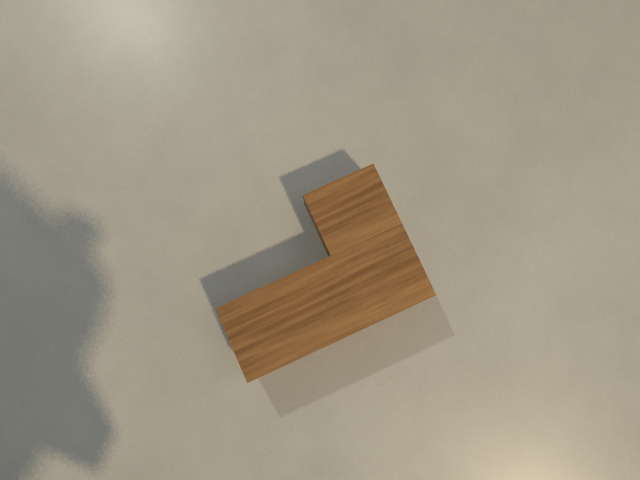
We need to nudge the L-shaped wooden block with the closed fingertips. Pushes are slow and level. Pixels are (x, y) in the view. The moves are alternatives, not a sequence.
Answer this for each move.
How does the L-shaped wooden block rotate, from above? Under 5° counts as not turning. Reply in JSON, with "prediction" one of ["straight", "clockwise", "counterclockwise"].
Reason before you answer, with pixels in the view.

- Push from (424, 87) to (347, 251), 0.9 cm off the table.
Center of mass: (331, 278)
Looking along the push, its line passes 0.1 cm left of the center of mass.
The fingertip meets that side 40° from head-on, so it slides along it, and the force ends up right of the center of mass.
That turns it counterclockwise.
Answer: {"prediction": "counterclockwise"}

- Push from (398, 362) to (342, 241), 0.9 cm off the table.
Center of mass: (331, 278)
Looking along the push, its line passes 1.0 cm right of the center of mass.
Pushing on the right turns it counterclockwise.
Answer: {"prediction": "counterclockwise"}

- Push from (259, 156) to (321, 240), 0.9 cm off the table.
Center of mass: (331, 278)
Looking along the push, its line passes 0.6 cm left of the center of mass.
Pushing on the left turns it clockwise.
Answer: {"prediction": "clockwise"}

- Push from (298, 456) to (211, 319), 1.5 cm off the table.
Center of mass: (331, 278)
Looking along the push, its line passes 4.5 cm left of the center of mass.
Pushing on the left turns it clockwise.
Answer: {"prediction": "clockwise"}

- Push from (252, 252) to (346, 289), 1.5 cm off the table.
Center of mass: (331, 278)
Looking along the push, its line passes 0.2 cm right of the center of mass.
The fingertip meets that side 44° from head-on, so it slides along it, and the force ends up right of the center of mass.
That turns it counterclockwise.
Answer: {"prediction": "counterclockwise"}

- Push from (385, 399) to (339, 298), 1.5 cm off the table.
Center of mass: (331, 278)
Looking along the push, its line passes 0.1 cm left of the center of mass.
That leaves almost no lever to turn it.
Answer: {"prediction": "straight"}
